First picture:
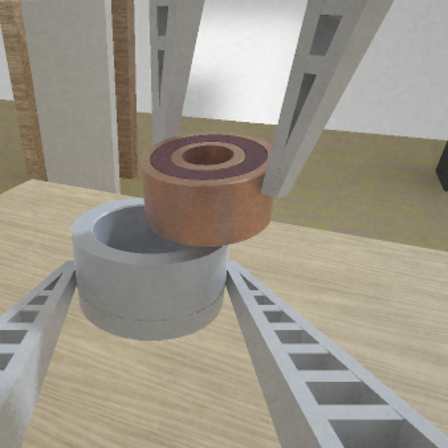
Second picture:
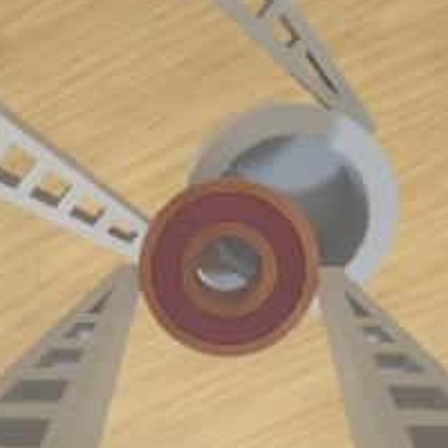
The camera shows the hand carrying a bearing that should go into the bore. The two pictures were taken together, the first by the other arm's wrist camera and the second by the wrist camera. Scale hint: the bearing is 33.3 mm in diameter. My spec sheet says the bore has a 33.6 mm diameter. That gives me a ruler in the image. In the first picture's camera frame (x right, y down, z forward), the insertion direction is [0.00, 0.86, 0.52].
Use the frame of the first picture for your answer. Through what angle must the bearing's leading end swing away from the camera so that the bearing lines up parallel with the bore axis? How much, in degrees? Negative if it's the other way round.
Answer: -7

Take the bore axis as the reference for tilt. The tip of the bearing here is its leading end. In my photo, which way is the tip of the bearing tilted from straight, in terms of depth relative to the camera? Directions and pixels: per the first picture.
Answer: Away from the camera

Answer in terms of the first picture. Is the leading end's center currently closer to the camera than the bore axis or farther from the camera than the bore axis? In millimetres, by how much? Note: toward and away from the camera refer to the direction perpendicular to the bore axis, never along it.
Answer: closer, 5 mm

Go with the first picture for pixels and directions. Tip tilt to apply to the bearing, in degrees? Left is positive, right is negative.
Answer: +4°

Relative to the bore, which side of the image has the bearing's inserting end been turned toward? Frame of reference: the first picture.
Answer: Right
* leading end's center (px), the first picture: [207, 211]
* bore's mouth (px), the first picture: [151, 225]
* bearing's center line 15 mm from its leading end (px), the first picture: [207, 157]
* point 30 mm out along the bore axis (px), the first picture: [151, 115]
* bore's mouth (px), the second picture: [291, 215]
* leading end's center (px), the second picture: [226, 259]
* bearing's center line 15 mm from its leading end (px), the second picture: [228, 269]
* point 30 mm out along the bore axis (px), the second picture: [318, 249]
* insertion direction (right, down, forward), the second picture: [-0.03, -0.30, 0.95]
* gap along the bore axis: 7 mm
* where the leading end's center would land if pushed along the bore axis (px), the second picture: [224, 252]
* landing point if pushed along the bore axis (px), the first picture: [205, 234]
